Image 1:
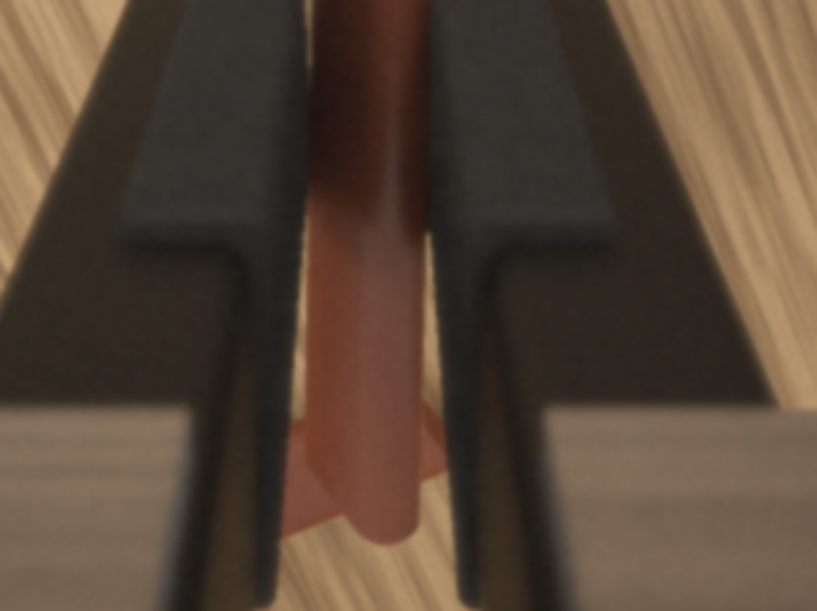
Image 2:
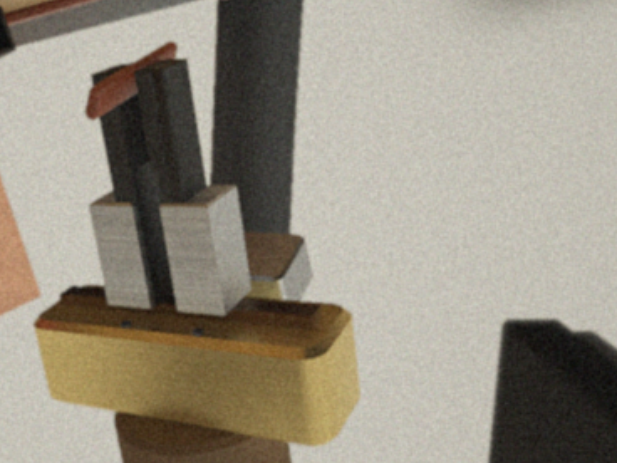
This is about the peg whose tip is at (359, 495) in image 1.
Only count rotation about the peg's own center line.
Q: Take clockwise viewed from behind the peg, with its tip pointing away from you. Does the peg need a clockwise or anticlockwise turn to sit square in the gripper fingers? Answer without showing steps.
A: clockwise
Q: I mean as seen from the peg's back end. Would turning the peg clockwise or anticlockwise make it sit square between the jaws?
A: clockwise
